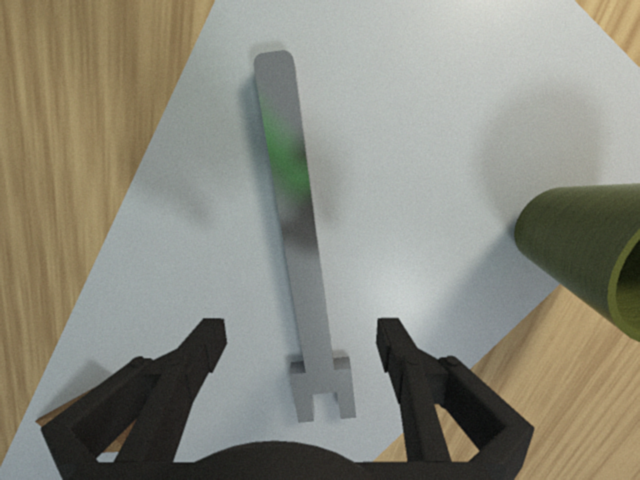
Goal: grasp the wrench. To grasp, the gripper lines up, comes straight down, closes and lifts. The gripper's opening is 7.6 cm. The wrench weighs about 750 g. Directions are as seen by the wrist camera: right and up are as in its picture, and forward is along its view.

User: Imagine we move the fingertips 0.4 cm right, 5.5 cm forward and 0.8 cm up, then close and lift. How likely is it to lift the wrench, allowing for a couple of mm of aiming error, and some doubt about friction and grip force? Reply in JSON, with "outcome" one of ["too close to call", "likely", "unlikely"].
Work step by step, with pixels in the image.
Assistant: Open fingertips: (258, 292) and (365, 292)
Their height above the table: 1.6 cm
Way in: clear.
Between the pads: nothing. They close 0.2 cm short of it.
Answer: {"outcome": "unlikely"}
